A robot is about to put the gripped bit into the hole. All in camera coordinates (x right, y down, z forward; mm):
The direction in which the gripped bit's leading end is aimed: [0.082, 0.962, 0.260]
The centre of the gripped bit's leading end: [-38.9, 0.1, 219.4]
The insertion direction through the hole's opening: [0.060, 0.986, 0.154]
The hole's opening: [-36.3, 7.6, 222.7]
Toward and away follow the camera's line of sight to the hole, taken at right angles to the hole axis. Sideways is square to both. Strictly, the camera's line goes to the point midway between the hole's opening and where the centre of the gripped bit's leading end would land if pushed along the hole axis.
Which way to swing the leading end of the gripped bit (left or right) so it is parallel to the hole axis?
left
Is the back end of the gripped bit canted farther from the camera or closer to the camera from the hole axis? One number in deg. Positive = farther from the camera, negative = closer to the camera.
-6
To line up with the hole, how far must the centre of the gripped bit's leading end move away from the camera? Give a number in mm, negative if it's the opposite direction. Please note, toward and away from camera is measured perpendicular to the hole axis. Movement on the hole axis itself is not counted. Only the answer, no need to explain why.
1.7
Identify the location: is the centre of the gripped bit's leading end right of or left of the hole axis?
left
